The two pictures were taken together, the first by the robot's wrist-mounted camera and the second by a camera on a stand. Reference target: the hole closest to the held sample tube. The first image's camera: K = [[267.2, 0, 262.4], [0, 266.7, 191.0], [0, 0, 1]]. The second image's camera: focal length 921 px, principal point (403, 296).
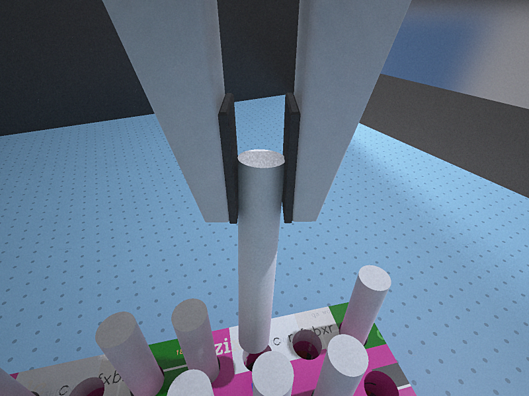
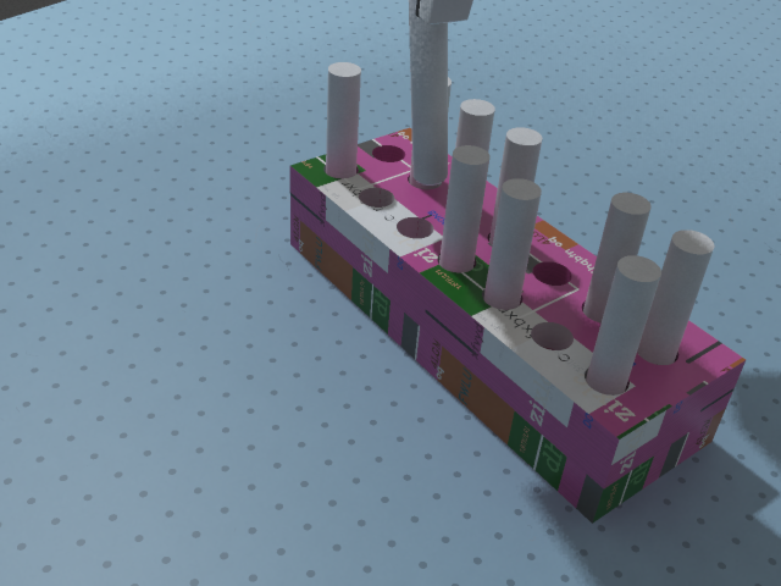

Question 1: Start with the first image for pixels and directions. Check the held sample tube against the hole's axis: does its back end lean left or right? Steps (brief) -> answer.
Lower end at (253, 339)
50 mm back along its center line: (257, 253)
If it were straight, that would be at (251, 263)
The difference has a component of 6.4 px right
At about 2.95 px/mm, that's 6.4 / 2.95 = 2.2 mm
Its back end leans asin(2.2 / 50) = 3° that way, so its lower end points left
Answer: right

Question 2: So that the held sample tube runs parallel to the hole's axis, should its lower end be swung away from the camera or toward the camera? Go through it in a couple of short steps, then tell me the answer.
If it were straight, the held sample tube would be seen about 26° from end-on
It's seen about 31° from end-on
Its back end leans 31 - 26 = 5° away from the camera, so its lower end points toward the camera
Answer: away

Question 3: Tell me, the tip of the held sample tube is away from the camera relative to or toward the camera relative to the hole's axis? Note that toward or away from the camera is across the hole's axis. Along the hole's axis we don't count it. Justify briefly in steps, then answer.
The first image: lower end at (253, 339), hole at (257, 355)
The second image: lower end at (430, 177), hole at (415, 227)
Let g be the gap along the axis, d the offset away from the first image's camera, and s the offset to the right in the first image
s ≈ -1.6 mm
In the first image it looks 6.2 mm out along the axis: 0.4 g + 0.92 d + 0.01 s = 6.2
In the second image it looks 20.2 mm out along the axis: 0.82 g - 0.3 d + 0.48 s = 20.2
Solving: g = 24.2 mm, d = -3.8 mm
Answer: toward
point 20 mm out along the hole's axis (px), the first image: (257, 335)
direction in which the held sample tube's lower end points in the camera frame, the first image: [-0.04, 0.87, 0.49]
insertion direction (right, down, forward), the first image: [0.00, 0.82, 0.57]
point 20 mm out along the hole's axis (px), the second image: (419, 185)
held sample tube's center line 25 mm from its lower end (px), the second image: (429, 119)
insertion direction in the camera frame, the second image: [-0.07, 0.77, 0.63]
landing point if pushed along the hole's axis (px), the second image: (424, 227)
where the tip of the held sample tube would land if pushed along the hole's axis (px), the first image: (254, 364)
